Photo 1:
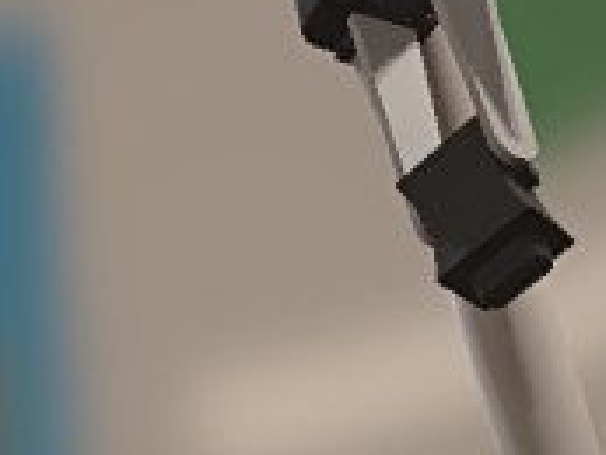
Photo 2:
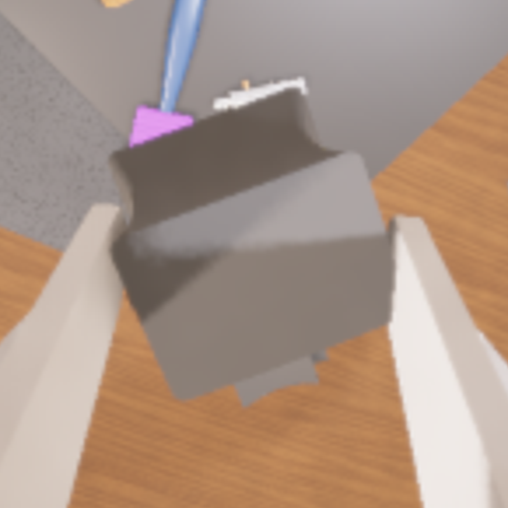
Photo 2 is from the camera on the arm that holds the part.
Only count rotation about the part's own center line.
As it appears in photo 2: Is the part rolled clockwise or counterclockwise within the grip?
counterclockwise
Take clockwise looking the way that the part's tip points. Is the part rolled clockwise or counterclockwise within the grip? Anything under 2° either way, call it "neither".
counterclockwise
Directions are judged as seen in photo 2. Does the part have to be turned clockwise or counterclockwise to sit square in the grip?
clockwise
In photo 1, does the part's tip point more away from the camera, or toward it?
toward
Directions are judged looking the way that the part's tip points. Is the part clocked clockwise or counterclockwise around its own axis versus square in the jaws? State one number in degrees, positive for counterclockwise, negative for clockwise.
21
